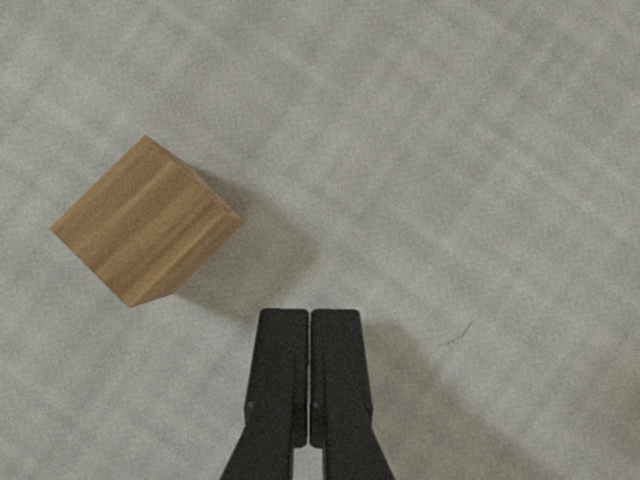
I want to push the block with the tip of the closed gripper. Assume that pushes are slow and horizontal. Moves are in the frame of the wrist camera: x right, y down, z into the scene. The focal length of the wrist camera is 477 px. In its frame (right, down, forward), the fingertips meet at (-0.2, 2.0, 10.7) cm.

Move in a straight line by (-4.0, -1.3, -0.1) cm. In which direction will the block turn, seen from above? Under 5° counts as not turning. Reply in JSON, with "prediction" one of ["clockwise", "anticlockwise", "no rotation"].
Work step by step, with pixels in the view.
The push goes from (309, 328) to (128, 271).
In the view, it goes mostly left.
The center of mass is at (160, 224).
The push's line passes below the center of mass.
Pushing left, below the center of mass, turns it clockwise.
Answer: {"prediction": "clockwise"}
